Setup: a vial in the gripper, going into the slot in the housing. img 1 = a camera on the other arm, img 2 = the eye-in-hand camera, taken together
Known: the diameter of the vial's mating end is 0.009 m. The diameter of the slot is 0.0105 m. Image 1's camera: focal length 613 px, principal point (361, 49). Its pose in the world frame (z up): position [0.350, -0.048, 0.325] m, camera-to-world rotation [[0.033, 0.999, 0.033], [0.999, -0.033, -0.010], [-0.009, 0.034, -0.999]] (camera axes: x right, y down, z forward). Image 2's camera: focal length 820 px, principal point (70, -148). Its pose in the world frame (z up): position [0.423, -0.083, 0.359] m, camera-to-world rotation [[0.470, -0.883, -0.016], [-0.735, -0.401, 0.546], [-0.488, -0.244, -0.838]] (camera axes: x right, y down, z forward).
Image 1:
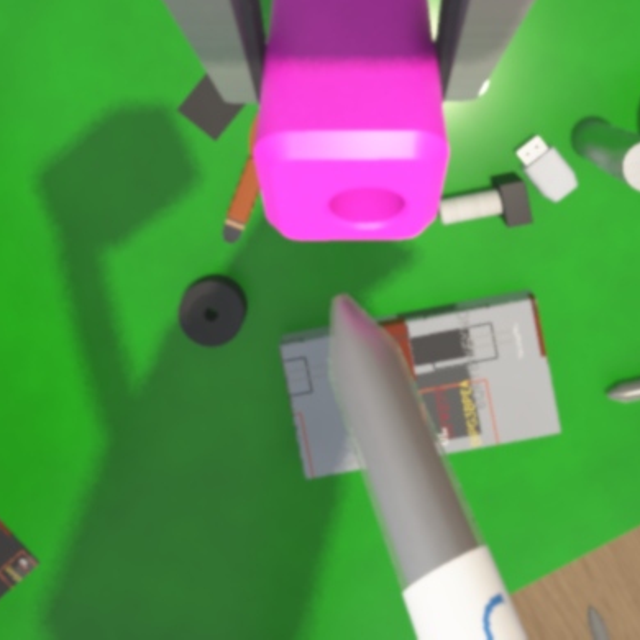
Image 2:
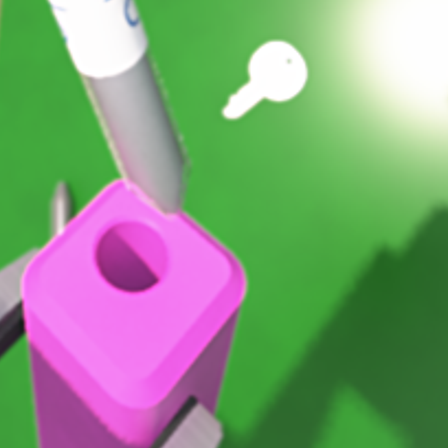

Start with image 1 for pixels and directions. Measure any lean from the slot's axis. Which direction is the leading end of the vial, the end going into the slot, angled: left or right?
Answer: left
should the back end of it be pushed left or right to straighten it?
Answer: left
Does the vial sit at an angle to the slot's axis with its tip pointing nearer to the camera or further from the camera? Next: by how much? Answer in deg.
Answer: Further, 4 deg
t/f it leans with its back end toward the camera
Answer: true
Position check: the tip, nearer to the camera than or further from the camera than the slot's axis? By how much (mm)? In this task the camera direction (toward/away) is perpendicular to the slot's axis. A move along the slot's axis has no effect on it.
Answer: Further, 4 mm
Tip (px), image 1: (339, 298)
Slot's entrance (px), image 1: (366, 209)
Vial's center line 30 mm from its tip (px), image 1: (451, 583)
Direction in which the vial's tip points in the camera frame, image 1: [-0.38, -0.63, 0.67]
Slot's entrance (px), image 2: (132, 253)
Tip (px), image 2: (173, 213)
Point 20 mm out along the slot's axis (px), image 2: (137, 175)
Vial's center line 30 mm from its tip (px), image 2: (108, 41)
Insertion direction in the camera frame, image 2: [0.01, 0.80, 0.60]
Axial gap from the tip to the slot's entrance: 11 mm
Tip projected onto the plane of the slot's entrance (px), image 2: (168, 253)
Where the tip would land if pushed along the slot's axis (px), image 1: (340, 222)
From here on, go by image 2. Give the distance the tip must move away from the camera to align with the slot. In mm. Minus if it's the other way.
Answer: -1
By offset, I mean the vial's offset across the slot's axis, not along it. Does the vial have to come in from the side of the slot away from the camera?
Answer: Yes
